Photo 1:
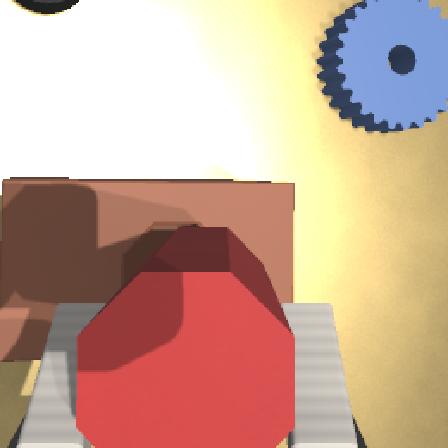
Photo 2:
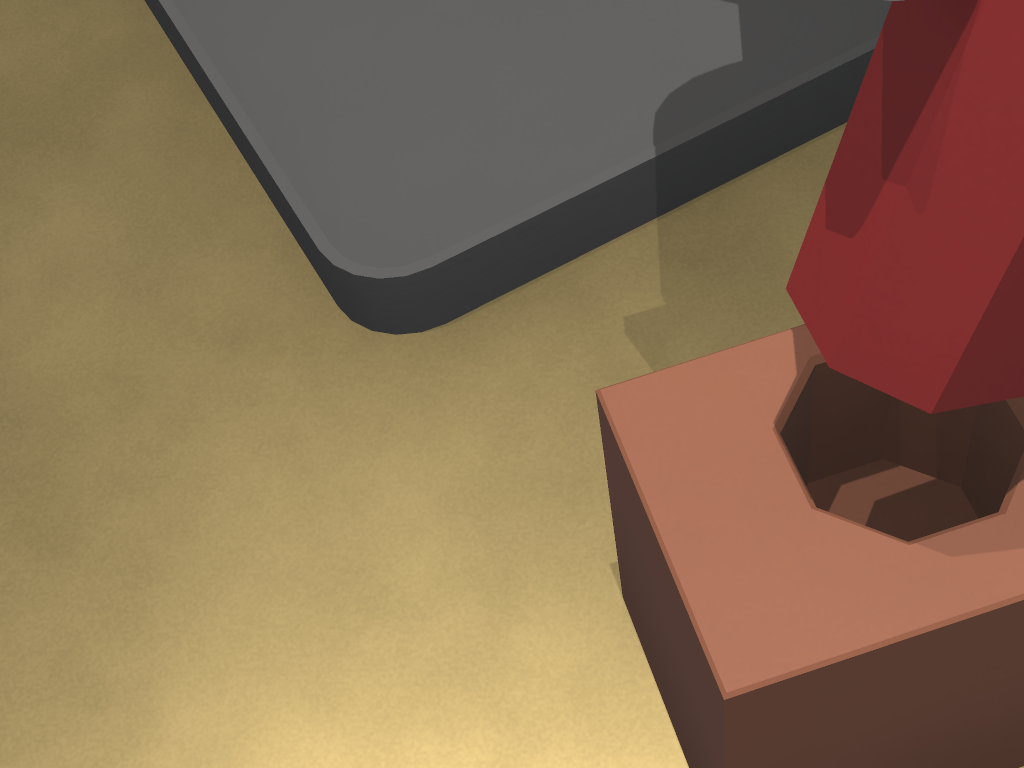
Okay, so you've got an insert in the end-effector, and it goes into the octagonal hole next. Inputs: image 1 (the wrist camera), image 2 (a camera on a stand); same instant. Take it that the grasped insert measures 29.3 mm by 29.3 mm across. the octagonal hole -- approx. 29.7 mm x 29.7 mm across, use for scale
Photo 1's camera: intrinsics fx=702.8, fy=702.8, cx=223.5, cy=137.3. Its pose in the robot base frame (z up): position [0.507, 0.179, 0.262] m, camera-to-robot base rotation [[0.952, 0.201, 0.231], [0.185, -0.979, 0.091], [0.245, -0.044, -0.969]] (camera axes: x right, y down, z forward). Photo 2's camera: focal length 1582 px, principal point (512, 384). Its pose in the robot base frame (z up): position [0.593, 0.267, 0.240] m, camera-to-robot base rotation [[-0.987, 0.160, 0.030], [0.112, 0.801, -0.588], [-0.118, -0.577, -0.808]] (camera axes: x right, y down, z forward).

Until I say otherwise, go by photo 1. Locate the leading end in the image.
(202, 287)

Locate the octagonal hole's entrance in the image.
(176, 276)

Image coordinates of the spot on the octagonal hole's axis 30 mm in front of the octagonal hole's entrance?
(198, 295)

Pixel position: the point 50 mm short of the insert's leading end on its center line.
(194, 333)

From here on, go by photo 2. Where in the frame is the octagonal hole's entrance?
(903, 431)

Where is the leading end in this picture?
(919, 308)

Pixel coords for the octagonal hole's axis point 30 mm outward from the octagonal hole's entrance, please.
(924, 289)

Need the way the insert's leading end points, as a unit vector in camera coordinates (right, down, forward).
[-0.12, 0.63, 0.77]

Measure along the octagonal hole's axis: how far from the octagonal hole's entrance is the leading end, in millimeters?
29 mm

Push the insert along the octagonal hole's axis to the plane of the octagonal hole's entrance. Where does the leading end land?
(899, 445)

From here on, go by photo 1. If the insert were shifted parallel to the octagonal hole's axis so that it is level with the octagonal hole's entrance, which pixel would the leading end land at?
(181, 270)

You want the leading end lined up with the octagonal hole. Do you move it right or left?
Left

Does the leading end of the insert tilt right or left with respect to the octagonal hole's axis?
Right

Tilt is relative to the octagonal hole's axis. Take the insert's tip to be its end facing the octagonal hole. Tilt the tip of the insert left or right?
Left

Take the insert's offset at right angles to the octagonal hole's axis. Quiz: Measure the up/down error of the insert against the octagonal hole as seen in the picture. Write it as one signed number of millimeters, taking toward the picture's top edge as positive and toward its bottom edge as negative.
+2 mm

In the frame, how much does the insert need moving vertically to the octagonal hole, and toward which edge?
2 mm, toward the bottom edge

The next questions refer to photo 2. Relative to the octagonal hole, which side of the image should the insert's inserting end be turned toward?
Right

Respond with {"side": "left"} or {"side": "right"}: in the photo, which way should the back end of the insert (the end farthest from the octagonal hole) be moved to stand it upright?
{"side": "left"}
